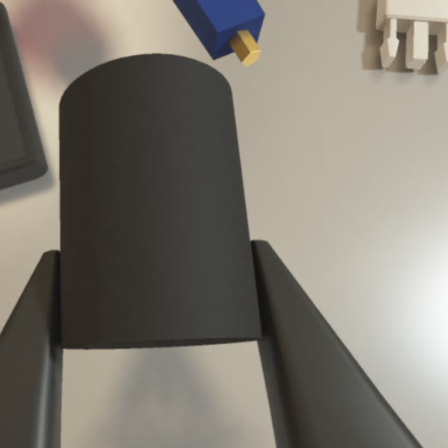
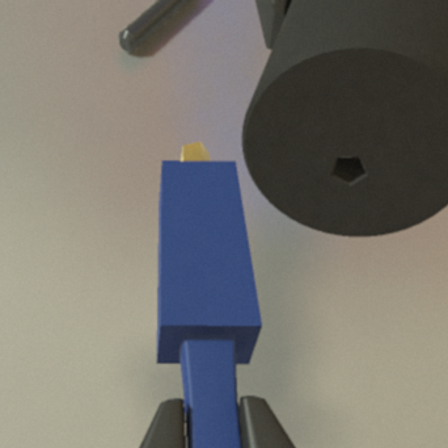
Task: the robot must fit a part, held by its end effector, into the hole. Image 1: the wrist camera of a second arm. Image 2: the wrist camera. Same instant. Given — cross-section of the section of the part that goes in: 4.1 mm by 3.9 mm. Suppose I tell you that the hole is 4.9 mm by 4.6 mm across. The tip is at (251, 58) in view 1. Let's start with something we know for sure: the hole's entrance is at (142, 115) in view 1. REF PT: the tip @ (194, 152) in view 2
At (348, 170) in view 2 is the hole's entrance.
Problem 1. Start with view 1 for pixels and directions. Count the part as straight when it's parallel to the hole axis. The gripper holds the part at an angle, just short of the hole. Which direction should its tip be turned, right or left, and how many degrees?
Left, 20 degrees

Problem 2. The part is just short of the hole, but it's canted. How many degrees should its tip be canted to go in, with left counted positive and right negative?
+20°

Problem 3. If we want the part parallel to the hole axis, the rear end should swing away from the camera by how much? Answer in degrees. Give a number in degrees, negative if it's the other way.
-1

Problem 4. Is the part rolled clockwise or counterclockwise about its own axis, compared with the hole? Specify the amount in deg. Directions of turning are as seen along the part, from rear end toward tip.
clockwise, 2°
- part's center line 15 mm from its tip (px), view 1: (217, 5)
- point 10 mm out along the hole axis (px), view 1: (140, 72)
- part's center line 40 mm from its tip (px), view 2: (210, 406)
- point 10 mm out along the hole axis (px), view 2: (336, 215)
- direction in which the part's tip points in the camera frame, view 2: [-0.01, -0.88, 0.47]
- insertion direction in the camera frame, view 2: [0.33, -0.79, 0.52]
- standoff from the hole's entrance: 8.6 mm
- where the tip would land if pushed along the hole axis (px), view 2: (210, 116)
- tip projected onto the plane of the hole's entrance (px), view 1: (256, 97)

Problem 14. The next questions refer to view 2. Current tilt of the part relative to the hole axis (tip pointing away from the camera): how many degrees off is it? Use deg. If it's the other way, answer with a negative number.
-3
